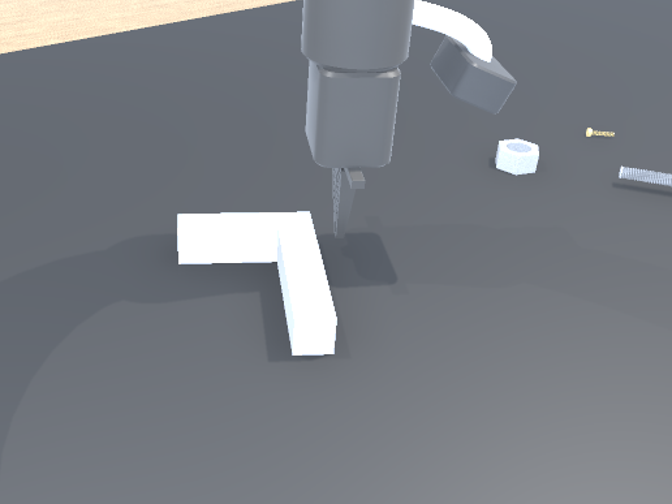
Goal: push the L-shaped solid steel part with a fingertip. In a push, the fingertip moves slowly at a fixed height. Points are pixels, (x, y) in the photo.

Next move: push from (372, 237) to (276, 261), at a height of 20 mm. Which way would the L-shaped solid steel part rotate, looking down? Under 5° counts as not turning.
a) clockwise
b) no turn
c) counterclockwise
a
